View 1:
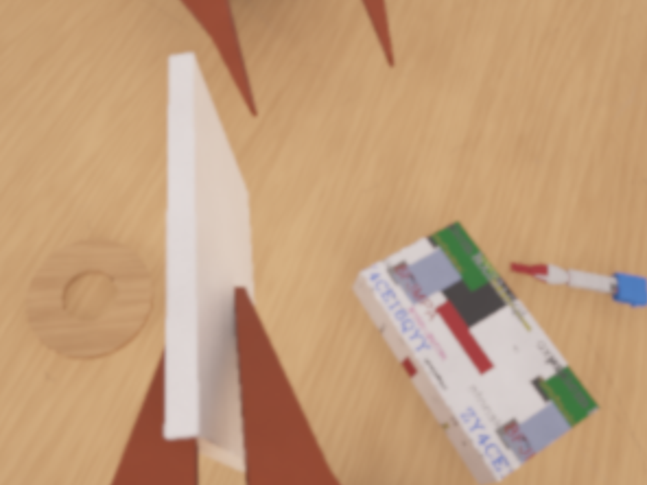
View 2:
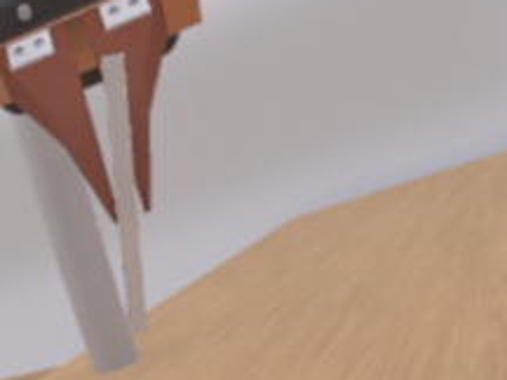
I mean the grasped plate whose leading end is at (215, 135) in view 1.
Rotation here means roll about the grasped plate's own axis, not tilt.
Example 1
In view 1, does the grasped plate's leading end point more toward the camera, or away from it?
away
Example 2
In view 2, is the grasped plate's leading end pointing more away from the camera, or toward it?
toward
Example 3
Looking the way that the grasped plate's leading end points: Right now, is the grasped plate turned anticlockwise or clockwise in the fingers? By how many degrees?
anticlockwise, 12°
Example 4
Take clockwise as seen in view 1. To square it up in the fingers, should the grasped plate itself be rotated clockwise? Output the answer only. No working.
yes
